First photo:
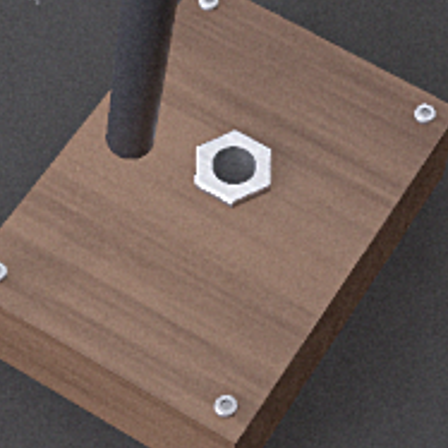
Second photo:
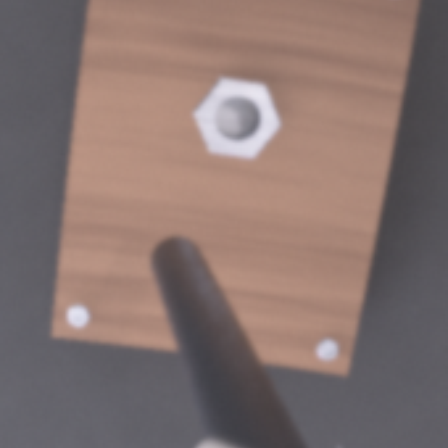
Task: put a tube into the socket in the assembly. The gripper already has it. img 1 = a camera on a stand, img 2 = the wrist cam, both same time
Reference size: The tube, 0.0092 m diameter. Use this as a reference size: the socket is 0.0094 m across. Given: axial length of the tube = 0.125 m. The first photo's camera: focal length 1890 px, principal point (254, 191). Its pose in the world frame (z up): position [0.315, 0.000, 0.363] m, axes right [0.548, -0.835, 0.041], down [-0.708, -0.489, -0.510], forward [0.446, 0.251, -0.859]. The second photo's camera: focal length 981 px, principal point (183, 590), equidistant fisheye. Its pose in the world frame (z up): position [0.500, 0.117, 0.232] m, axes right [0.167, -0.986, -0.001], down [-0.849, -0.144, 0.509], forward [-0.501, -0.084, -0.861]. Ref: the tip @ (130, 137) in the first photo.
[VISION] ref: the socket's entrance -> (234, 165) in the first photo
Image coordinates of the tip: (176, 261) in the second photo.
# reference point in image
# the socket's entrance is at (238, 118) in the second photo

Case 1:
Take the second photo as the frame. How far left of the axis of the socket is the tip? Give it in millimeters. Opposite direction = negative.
12
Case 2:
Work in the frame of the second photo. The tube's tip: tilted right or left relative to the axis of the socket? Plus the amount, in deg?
Left, 6.3°
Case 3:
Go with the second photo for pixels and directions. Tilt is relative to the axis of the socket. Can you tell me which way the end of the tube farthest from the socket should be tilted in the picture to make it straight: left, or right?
Left
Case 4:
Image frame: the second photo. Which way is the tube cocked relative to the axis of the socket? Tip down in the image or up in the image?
Up
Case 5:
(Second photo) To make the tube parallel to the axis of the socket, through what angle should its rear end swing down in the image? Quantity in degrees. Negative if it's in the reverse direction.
-2.7
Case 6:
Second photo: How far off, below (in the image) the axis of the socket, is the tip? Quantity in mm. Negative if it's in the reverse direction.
23
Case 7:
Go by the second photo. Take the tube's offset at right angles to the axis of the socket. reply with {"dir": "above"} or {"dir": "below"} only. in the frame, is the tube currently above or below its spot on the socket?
{"dir": "below"}
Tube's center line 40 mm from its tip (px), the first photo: (145, 29)
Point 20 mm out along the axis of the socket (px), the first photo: (237, 112)
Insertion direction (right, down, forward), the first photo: [-0.04, 0.51, 0.86]
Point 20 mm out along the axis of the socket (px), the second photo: (243, 124)
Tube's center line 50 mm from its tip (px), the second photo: (217, 357)
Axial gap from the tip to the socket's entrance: 36 mm
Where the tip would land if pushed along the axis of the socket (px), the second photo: (177, 228)
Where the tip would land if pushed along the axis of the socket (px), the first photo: (133, 232)
